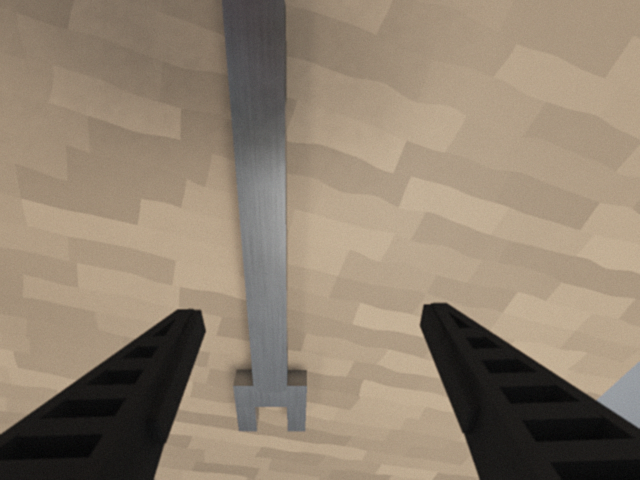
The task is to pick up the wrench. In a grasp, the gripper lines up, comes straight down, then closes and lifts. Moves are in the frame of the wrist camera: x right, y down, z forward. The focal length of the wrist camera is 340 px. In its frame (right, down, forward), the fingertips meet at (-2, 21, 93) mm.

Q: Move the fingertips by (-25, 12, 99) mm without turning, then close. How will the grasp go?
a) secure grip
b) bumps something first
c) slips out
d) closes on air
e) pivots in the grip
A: a

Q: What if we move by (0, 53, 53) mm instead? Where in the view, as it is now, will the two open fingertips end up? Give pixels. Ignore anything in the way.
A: (246, 415) and (384, 411)

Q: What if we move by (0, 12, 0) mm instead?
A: (204, 362) and (420, 356)

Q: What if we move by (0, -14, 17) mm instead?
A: (222, 264) and (404, 260)

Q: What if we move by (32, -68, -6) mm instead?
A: (320, 57) and (549, 56)
